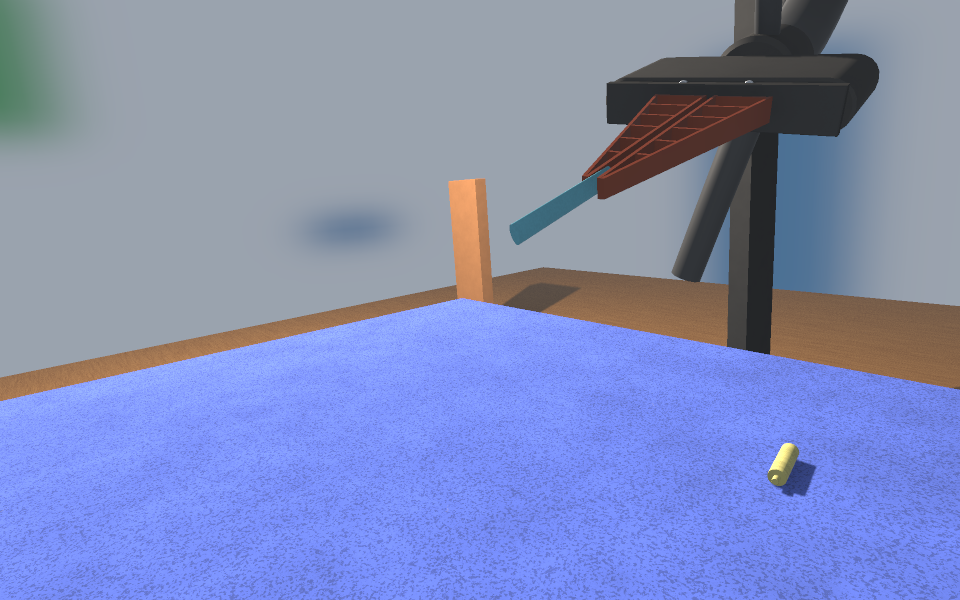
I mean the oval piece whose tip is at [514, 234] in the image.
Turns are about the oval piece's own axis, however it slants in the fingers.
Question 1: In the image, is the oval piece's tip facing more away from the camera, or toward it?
toward
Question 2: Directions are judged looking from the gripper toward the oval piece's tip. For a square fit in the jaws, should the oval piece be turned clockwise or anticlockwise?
anticlockwise
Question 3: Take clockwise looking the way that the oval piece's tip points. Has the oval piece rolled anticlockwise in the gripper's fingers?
no
